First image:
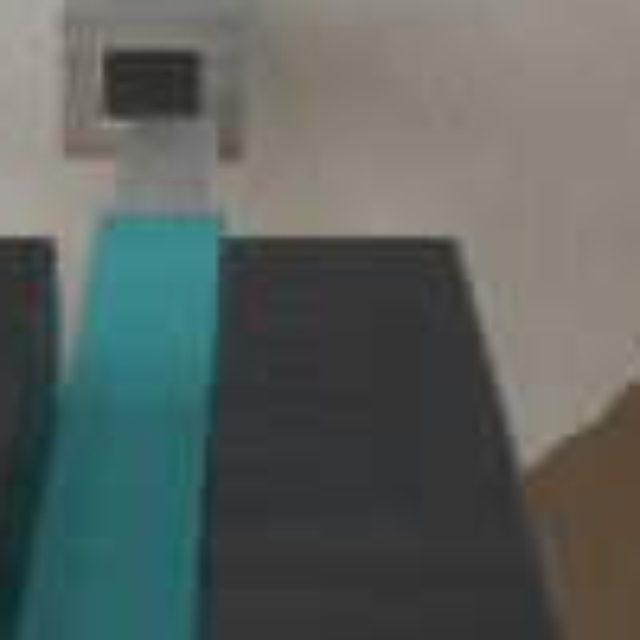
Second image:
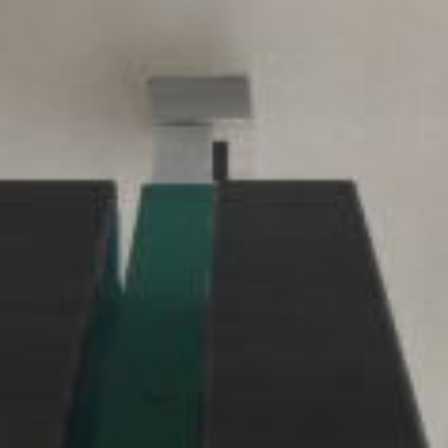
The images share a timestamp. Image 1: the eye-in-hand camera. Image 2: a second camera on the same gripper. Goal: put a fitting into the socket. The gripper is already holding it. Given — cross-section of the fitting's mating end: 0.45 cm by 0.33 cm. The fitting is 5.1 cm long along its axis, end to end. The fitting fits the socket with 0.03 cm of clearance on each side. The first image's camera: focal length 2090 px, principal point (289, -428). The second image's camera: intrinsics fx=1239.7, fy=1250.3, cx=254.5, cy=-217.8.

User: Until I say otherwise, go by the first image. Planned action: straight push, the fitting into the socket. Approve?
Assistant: Not yet. Tilt the fitting's back end 2 deg left, pivoting on its leading end. Shift the fitting 0.17 cm left and 0.24 cm toward the camera. Then push it straight in.
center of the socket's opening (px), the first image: (151, 86)
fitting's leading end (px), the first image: (172, 145)
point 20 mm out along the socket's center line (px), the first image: (104, 288)
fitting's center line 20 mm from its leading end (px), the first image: (146, 378)
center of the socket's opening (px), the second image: (199, 162)
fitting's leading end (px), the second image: (185, 142)
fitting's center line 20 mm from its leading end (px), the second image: (170, 284)
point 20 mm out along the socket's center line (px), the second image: (197, 315)
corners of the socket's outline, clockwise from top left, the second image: (170, 142), (228, 141), (228, 181), (171, 182)
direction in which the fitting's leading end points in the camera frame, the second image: [0.00, -0.22, 0.98]
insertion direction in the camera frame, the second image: [-0.04, -0.26, 0.97]
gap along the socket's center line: 0.12 cm
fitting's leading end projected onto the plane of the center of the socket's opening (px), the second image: (186, 135)
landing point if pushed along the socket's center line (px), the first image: (174, 135)

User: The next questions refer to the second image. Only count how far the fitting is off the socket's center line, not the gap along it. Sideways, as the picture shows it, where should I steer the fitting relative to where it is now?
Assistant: Further right

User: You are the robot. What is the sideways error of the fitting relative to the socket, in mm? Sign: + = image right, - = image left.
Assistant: -1.2 mm
